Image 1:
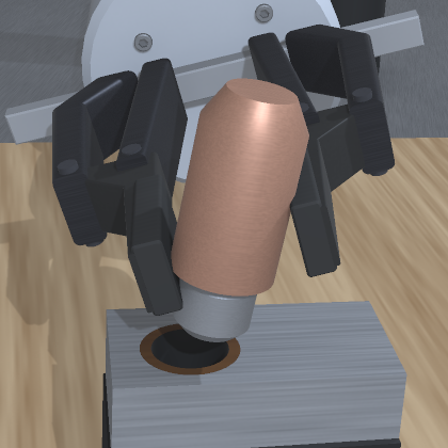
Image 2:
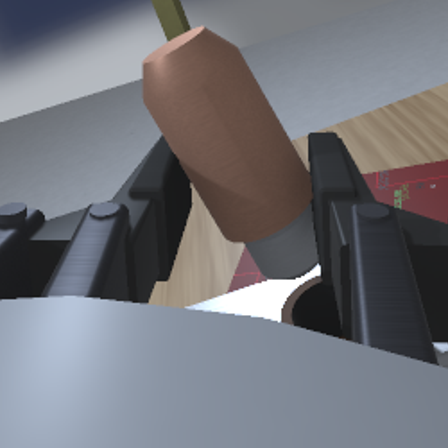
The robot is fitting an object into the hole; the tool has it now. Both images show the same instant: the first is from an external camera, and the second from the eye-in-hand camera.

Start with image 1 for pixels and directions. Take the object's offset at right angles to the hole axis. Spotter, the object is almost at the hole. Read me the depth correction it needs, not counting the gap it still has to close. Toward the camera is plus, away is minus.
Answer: -5.5 mm

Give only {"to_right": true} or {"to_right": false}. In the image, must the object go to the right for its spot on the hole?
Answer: {"to_right": false}

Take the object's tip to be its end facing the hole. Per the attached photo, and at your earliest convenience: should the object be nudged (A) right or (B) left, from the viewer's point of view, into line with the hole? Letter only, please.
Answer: B

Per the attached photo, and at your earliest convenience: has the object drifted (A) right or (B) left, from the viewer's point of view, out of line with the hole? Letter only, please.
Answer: A

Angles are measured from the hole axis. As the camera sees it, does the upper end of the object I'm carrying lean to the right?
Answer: Yes
